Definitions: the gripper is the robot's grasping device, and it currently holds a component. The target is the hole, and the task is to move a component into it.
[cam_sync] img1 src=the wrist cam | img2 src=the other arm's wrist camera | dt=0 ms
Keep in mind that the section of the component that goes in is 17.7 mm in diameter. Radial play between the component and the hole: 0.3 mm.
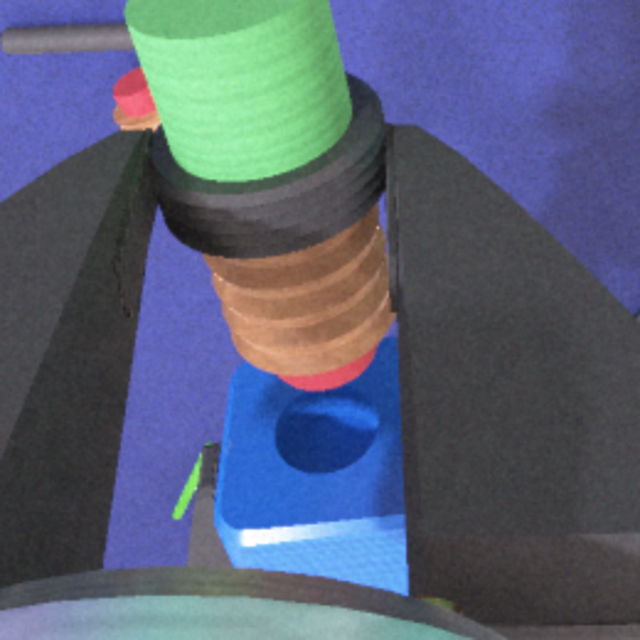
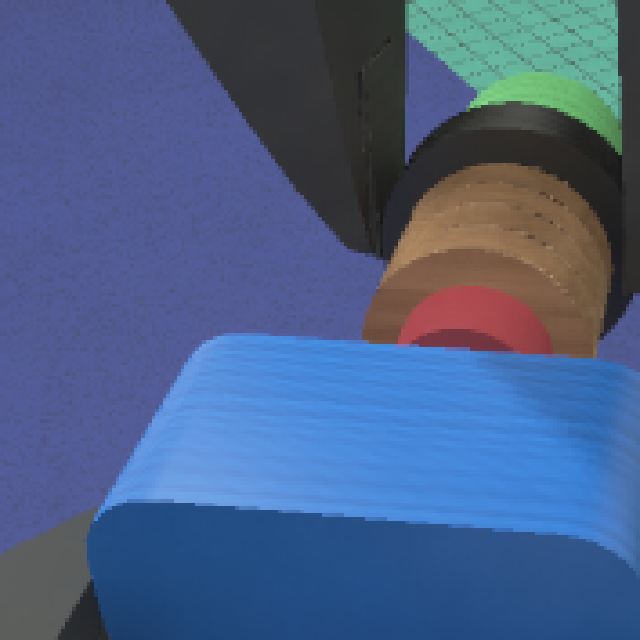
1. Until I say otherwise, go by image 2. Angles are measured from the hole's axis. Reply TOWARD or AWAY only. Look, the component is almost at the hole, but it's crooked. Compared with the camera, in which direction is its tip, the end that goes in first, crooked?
TOWARD

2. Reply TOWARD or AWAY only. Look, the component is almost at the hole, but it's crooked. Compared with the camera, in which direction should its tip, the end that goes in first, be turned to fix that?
AWAY
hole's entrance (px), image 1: x=326, y=427
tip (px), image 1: x=324, y=348
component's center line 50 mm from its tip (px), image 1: x=251, y=87
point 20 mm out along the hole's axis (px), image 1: x=302, y=350
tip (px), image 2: x=463, y=396
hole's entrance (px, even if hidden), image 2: x=392, y=504
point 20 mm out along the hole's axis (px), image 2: x=431, y=391
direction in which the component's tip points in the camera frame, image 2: [-0.13, 0.60, -0.79]
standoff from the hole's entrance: 19.5 mm
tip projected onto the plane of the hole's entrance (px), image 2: x=428, y=507
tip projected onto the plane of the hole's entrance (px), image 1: x=346, y=424
